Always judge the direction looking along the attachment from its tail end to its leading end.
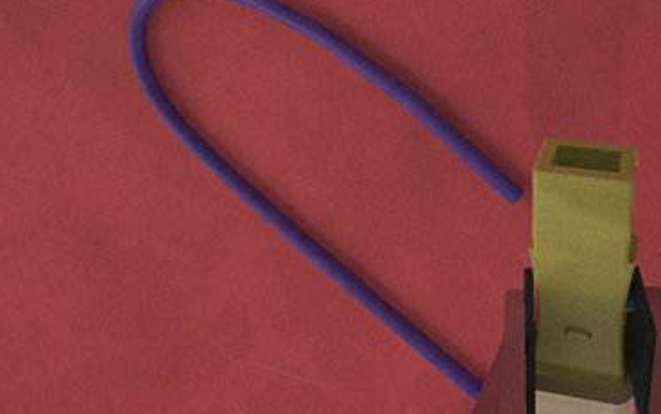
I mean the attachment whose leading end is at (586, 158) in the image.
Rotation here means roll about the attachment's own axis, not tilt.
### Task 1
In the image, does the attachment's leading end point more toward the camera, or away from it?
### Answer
toward
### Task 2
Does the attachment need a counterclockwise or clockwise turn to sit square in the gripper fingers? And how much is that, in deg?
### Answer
13° clockwise
